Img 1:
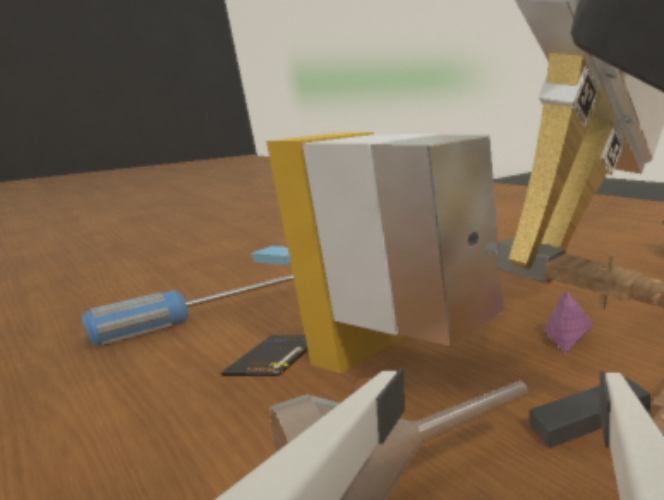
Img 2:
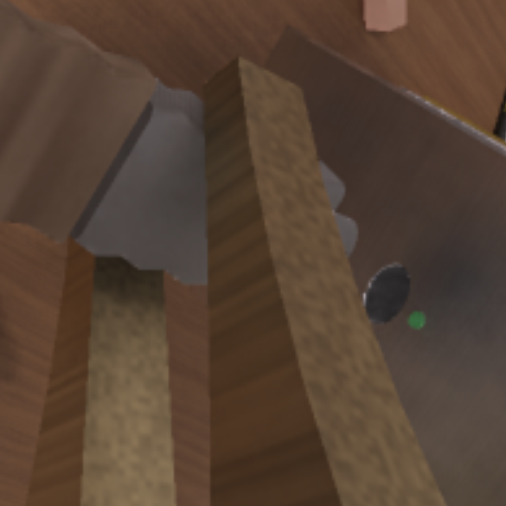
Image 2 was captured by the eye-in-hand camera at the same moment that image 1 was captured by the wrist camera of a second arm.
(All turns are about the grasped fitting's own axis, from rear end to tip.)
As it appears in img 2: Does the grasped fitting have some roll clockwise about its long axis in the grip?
no
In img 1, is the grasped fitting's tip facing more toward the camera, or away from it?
away
